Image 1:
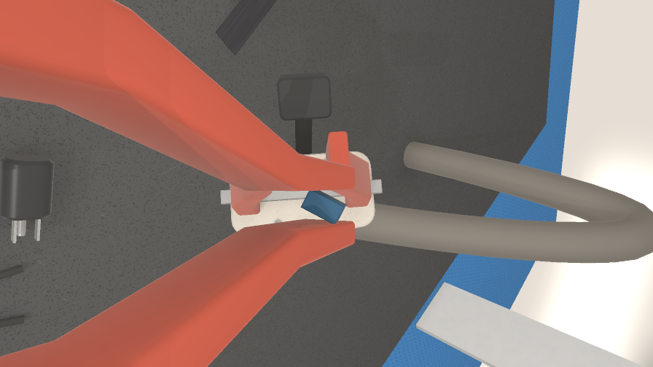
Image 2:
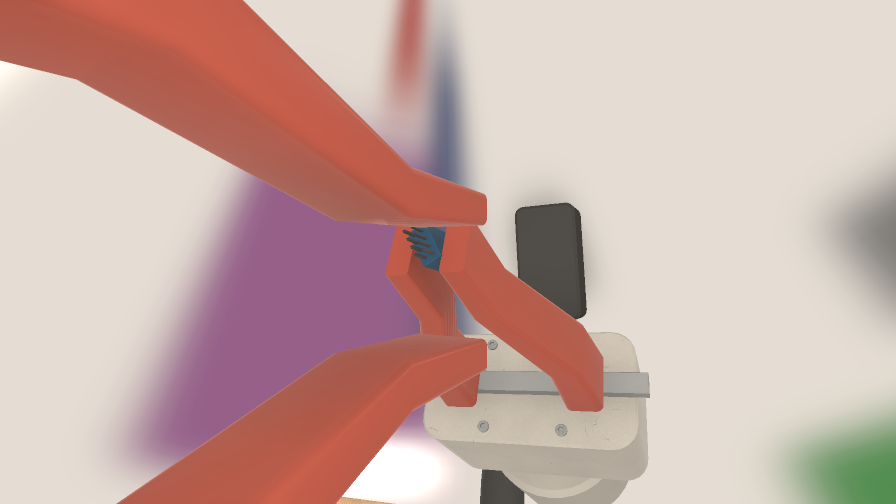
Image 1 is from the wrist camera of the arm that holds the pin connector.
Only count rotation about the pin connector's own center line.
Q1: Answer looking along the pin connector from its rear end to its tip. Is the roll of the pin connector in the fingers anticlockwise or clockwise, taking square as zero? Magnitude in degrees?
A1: 27 degrees clockwise
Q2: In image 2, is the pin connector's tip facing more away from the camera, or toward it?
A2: toward
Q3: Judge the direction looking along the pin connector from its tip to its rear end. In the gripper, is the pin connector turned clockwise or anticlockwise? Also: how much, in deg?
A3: 27 degrees anticlockwise
